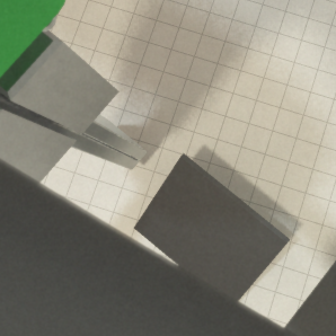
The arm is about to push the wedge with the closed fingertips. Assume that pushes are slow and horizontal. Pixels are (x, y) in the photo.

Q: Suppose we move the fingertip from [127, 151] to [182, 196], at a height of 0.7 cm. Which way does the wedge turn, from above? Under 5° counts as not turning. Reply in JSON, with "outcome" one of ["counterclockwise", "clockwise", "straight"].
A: {"outcome": "straight"}
